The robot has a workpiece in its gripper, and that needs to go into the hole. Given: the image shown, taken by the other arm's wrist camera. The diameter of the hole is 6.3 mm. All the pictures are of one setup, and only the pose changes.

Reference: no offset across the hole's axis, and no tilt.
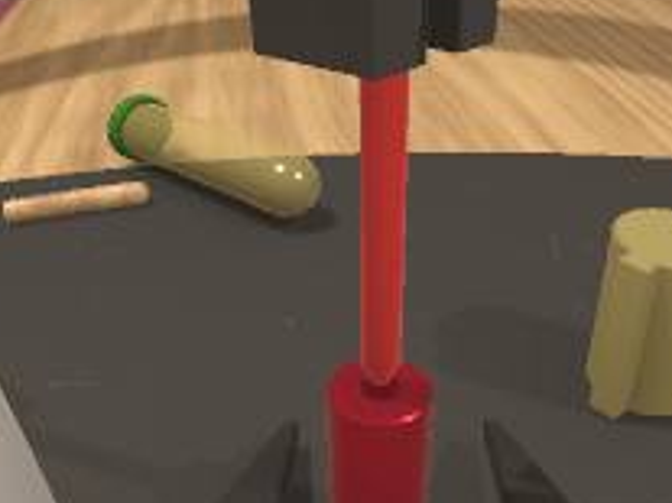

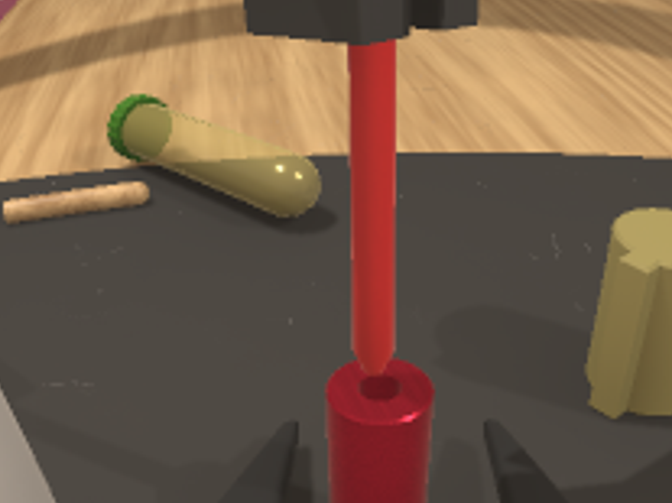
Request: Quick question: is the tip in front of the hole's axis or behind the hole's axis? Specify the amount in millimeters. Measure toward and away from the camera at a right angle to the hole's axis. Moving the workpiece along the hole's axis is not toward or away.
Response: 1 mm behind
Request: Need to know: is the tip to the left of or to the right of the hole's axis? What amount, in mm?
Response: 1 mm left
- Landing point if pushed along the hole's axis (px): [373, 384]

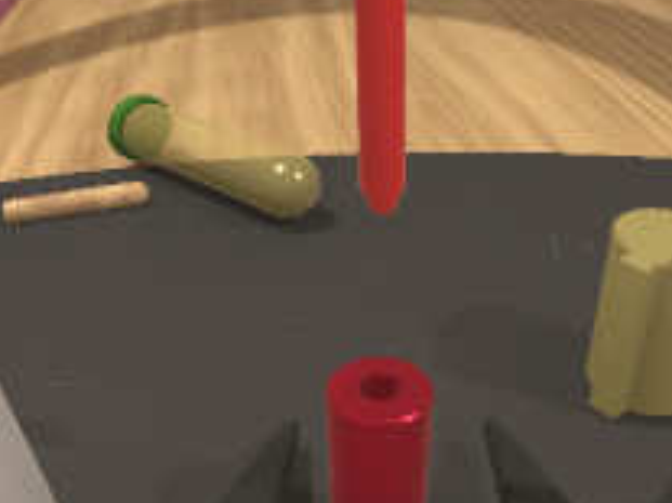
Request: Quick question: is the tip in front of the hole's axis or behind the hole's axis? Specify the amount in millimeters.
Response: 2 mm behind
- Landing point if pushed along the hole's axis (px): [380, 378]

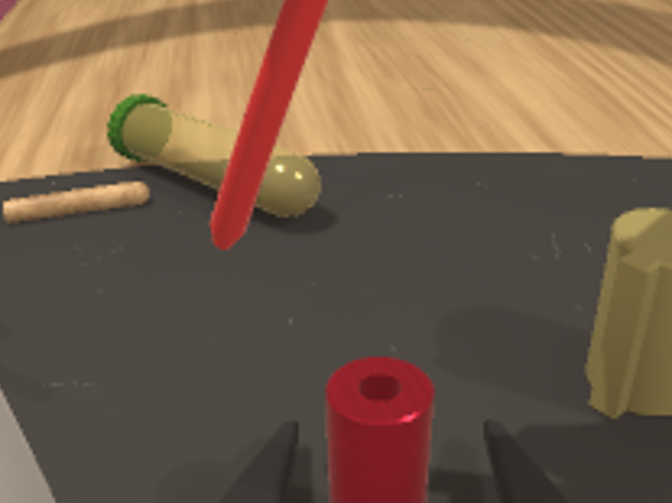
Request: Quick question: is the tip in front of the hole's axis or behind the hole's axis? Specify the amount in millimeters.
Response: 25 mm behind
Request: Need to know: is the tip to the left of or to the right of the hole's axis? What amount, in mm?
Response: 23 mm left
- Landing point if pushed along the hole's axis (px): [228, 304]

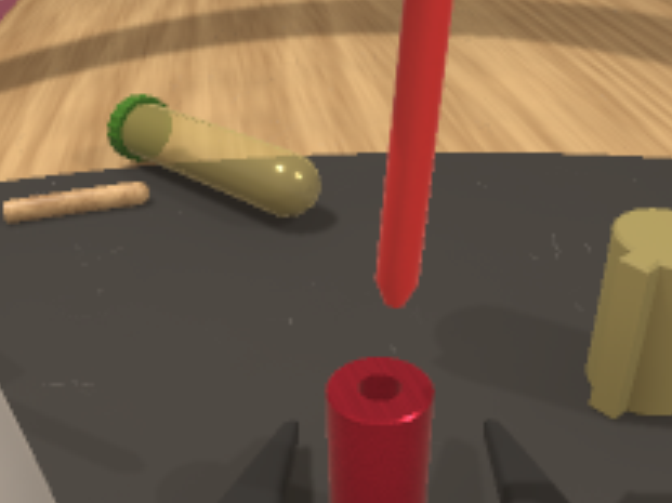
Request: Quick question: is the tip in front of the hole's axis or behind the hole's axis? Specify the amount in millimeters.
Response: 0 mm
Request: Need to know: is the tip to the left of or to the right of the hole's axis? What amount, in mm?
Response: 2 mm right
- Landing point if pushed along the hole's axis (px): [392, 386]

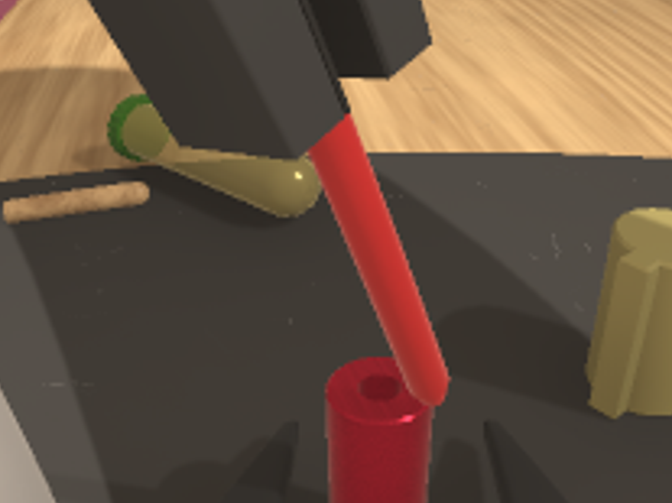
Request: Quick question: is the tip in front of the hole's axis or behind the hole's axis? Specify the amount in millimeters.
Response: 6 mm in front
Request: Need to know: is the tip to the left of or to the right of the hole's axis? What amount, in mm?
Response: 8 mm right
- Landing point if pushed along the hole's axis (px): [433, 414]

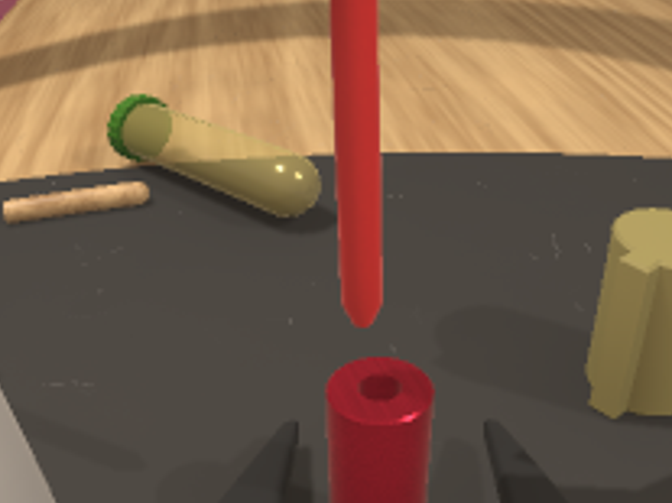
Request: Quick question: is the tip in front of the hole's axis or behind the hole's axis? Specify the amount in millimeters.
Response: 3 mm behind
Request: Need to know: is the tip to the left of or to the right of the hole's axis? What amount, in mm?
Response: 3 mm left
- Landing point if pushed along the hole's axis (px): [362, 376]

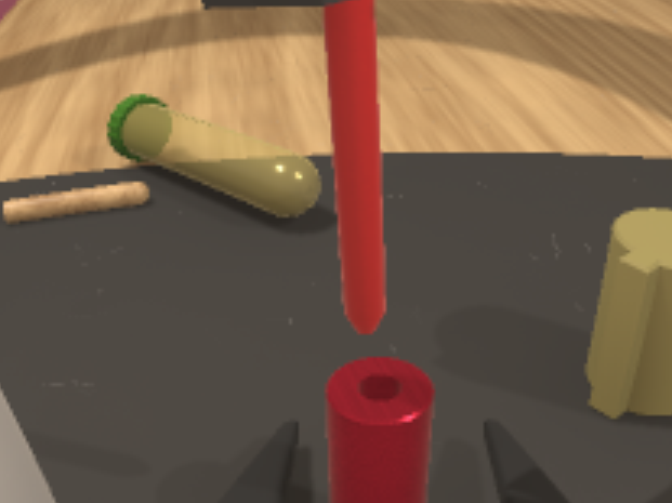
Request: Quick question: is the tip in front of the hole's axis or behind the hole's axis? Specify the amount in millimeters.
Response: 2 mm behind
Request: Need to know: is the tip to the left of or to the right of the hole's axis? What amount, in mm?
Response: 2 mm left
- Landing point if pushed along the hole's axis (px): [365, 379]
